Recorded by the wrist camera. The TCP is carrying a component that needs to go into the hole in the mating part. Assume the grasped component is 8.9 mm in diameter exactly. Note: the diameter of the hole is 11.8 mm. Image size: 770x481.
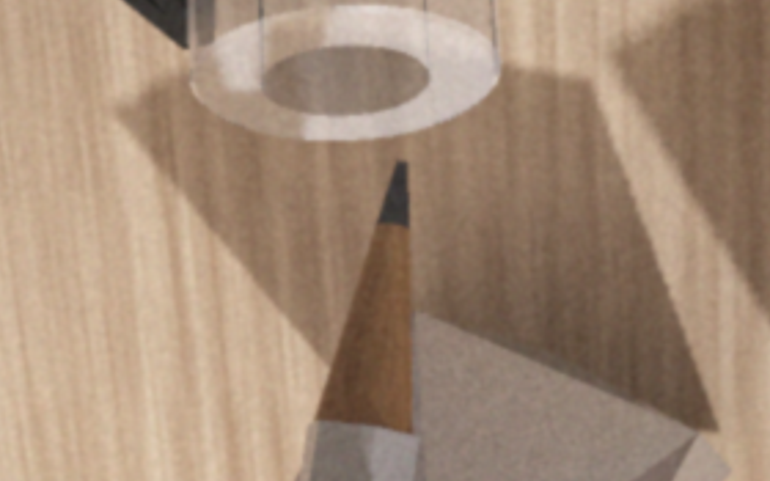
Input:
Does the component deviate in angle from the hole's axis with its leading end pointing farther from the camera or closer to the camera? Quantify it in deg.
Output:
closer, 8°
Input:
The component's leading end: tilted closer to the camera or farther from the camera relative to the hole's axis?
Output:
closer
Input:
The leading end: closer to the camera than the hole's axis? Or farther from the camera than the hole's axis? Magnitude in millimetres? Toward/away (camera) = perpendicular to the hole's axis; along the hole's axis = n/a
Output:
farther, 13.0 mm
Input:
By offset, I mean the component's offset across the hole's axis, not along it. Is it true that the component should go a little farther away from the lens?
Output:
No
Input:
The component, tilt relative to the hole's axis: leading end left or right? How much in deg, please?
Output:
right, 11°
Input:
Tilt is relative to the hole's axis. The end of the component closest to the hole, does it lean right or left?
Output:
It leans right.
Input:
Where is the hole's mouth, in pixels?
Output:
(345, 82)
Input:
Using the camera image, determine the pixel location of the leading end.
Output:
(402, 161)
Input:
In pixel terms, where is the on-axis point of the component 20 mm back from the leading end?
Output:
(364, 420)
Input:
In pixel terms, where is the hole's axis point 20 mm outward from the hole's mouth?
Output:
(356, 359)
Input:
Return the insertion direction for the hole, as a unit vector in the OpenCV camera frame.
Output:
[-0.03, -0.96, 0.27]
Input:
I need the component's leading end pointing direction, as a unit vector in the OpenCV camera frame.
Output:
[0.15, -0.98, 0.12]
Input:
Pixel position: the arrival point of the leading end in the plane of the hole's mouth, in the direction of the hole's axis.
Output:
(401, 150)
